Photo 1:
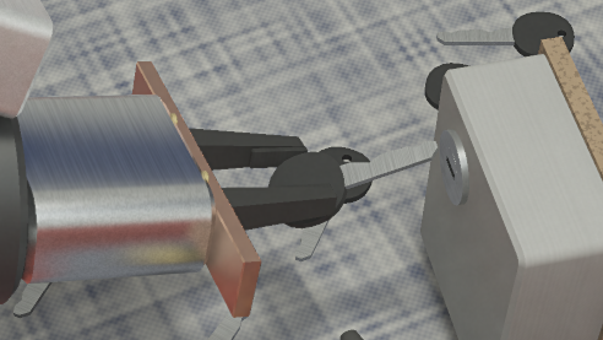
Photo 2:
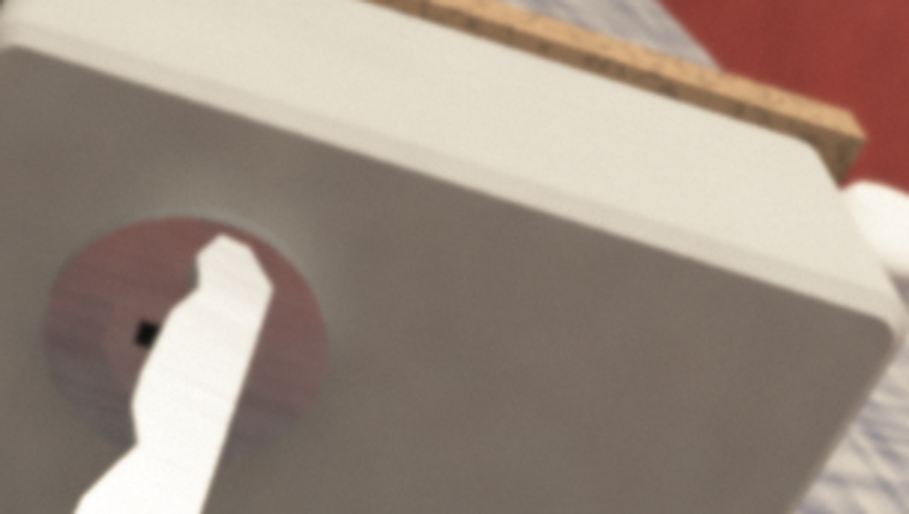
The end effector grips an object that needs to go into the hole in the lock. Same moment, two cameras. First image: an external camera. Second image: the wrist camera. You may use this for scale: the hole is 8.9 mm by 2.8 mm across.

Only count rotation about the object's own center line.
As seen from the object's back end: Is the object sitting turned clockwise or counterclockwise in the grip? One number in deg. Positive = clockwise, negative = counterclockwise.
+17.0
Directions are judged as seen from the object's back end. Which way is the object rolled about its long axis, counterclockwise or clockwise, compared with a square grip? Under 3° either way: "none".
clockwise
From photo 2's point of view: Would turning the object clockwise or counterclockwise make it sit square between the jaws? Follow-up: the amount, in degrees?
counterclockwise, 17.0°
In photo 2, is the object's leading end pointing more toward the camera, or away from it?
away
